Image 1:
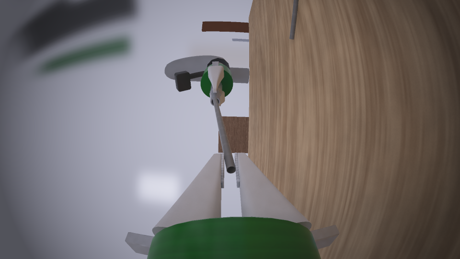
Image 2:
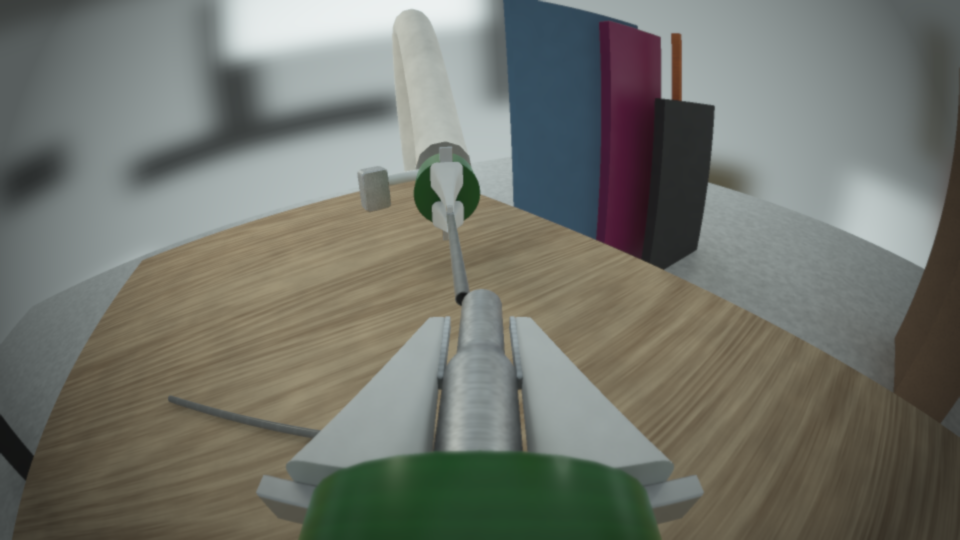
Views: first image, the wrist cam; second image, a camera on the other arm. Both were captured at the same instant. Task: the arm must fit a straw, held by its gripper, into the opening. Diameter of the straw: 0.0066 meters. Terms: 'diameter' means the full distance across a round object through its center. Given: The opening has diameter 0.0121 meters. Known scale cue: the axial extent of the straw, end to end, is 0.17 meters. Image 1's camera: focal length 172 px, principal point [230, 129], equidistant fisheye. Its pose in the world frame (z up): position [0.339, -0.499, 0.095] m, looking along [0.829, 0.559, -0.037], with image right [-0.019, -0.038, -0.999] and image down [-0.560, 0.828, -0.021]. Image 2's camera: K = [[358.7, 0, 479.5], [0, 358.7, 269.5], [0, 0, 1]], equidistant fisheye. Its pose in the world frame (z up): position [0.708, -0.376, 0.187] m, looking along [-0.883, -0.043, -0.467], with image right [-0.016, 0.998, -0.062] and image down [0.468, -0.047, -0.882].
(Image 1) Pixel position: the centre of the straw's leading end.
[214, 98]
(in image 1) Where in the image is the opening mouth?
[215, 101]
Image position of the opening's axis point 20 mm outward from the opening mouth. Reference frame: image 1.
[214, 107]
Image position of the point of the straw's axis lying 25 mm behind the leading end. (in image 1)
[216, 103]
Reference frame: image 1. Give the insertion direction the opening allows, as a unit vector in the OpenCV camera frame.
[-0.04, -0.56, 0.83]
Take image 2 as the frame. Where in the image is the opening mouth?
[481, 306]
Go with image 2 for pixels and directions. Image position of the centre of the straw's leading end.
[463, 298]
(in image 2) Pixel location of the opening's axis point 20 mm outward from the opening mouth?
[482, 281]
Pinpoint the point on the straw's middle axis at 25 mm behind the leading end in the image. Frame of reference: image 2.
[459, 276]
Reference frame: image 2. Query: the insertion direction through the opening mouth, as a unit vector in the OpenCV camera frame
[-0.02, 0.45, -0.89]
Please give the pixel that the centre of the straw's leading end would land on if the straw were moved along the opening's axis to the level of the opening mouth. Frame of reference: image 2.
[462, 306]
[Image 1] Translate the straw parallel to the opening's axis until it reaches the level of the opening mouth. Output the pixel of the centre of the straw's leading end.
[215, 97]
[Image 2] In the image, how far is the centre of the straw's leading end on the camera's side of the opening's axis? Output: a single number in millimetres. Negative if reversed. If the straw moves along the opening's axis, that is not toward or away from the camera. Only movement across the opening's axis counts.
-1
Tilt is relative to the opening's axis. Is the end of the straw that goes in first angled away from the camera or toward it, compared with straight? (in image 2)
toward
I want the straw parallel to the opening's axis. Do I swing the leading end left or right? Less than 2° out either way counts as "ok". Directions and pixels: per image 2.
Left
